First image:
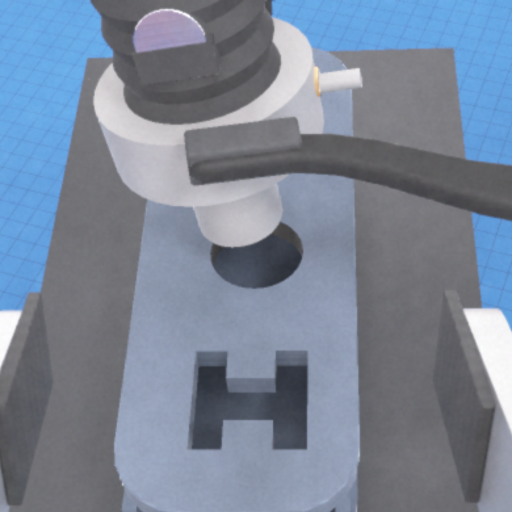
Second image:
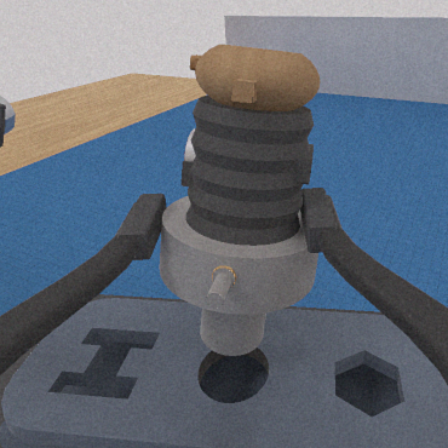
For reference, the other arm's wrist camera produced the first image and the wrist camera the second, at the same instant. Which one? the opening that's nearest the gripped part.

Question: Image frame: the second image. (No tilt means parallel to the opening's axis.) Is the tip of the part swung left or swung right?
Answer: It's swung left.
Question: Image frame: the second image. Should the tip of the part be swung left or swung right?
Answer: It should be swung right.
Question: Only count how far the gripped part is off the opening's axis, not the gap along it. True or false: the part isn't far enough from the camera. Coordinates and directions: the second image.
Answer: False
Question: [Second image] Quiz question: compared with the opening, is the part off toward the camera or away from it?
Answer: Away from it
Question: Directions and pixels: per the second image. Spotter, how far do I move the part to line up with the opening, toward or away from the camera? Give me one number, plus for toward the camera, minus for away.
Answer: +2.6 mm
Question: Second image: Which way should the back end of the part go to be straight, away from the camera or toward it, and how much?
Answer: Toward the camera, 6.0 degrees.
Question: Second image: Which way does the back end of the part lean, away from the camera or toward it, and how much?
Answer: Away from the camera, 6.0 degrees.
